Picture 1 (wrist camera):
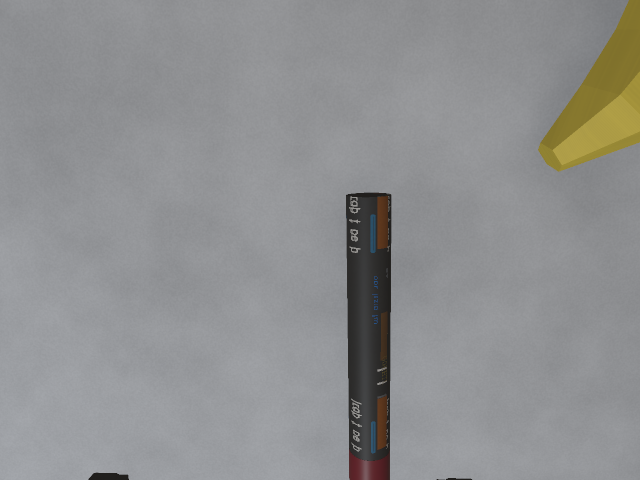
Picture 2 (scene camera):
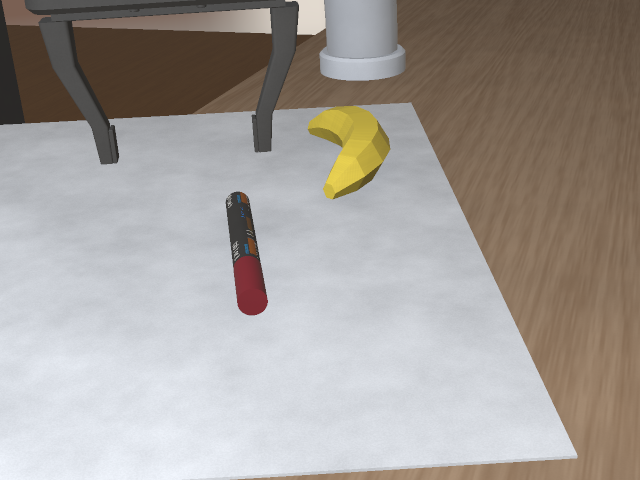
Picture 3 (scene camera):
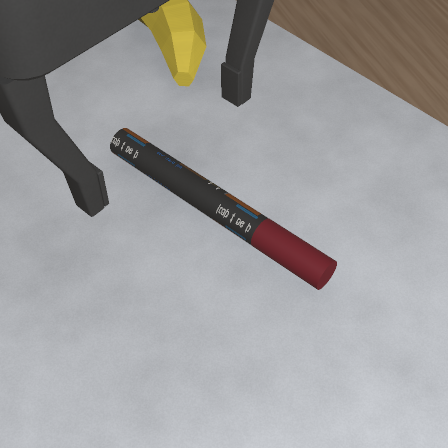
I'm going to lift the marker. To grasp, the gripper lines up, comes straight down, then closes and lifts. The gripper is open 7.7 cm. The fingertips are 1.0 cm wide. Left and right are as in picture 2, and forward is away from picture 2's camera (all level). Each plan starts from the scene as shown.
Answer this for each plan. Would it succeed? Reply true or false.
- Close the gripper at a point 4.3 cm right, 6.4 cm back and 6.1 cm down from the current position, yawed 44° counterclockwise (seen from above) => false
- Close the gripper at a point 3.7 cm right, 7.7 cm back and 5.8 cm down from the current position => false
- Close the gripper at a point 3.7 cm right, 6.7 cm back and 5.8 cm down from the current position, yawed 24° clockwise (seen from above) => false
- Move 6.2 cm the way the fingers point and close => true
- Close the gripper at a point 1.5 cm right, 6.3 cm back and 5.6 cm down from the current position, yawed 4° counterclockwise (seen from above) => false
